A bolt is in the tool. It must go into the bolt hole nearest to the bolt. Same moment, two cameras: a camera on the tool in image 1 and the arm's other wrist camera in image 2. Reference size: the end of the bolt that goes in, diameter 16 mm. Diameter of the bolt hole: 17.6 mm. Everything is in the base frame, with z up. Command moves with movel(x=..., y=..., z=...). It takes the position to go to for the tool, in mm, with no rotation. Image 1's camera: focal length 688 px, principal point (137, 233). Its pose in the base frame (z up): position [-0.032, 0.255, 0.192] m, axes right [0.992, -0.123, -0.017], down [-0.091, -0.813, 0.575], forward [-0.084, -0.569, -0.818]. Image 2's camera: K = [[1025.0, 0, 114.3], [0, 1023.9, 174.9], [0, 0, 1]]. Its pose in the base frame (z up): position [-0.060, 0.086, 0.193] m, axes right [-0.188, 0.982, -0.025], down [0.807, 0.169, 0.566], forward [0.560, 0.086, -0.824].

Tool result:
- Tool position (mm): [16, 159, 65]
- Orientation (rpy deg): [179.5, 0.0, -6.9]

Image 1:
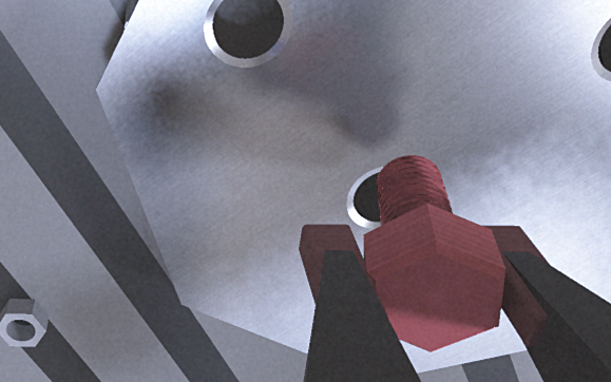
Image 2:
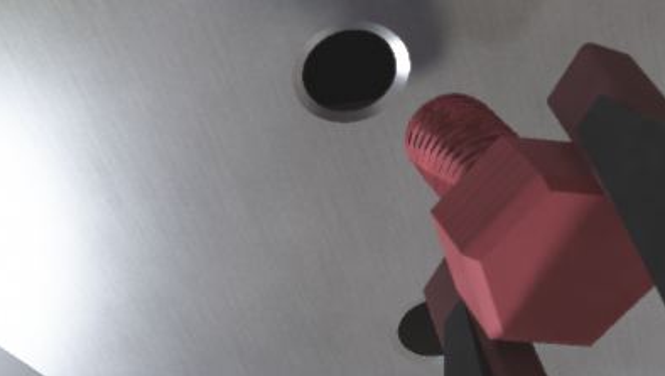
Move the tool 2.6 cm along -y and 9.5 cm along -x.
movel(x=-79, y=133, z=65)
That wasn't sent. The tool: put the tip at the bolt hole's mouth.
movel(x=16, y=144, z=49)
